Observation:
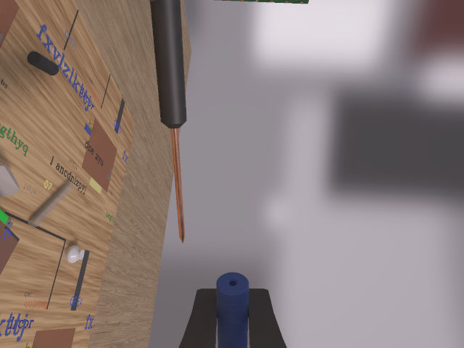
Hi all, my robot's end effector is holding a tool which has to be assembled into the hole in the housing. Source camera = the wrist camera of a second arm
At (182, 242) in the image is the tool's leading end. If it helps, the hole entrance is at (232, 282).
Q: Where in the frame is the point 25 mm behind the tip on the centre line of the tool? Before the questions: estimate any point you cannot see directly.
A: (177, 173)
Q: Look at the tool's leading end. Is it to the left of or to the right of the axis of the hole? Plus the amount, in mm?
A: 15 mm left
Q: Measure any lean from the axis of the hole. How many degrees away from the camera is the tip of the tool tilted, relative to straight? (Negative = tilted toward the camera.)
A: 2°
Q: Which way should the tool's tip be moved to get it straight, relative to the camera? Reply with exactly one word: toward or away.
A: toward
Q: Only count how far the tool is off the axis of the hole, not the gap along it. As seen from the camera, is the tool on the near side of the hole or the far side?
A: far
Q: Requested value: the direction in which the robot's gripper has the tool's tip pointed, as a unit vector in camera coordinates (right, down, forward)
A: [-0.01, 0.91, 0.42]
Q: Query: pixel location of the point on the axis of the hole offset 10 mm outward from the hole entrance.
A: (232, 255)
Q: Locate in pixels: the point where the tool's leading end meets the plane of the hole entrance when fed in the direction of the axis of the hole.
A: (183, 260)
